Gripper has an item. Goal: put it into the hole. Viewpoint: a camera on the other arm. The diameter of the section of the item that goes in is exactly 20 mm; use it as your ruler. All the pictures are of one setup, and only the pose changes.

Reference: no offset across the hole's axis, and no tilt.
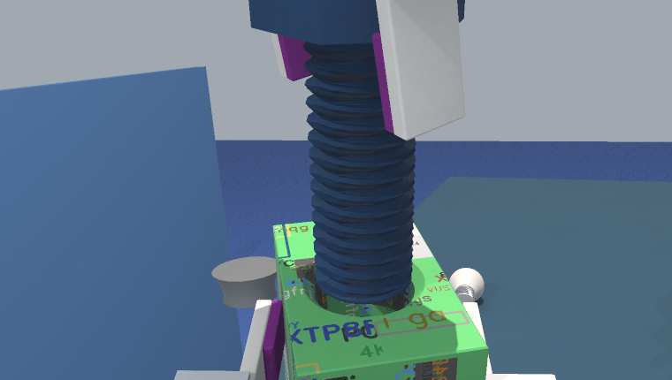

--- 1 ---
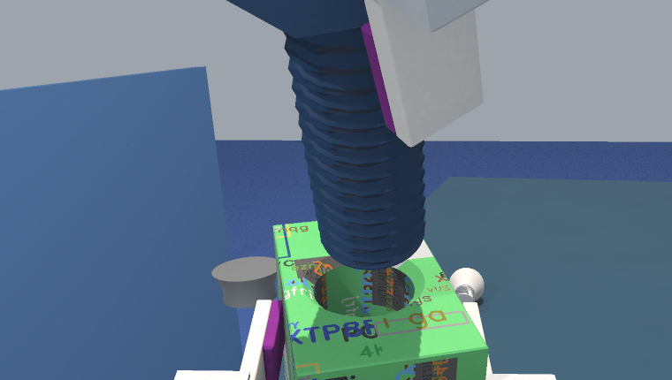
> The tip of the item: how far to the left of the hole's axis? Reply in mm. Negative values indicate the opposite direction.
-2
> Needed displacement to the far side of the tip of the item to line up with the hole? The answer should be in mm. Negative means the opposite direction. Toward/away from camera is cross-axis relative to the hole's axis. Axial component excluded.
5
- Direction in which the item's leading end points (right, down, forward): [0.06, 0.70, 0.71]

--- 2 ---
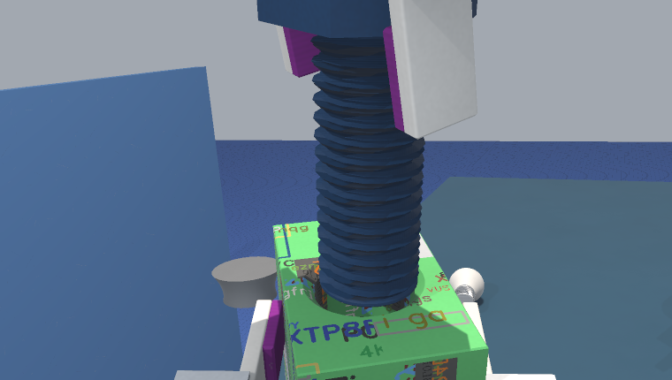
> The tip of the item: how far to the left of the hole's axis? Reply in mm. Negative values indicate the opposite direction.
-1
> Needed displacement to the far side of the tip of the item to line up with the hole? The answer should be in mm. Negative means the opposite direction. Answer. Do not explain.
3
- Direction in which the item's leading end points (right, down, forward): [-0.01, 0.90, 0.44]
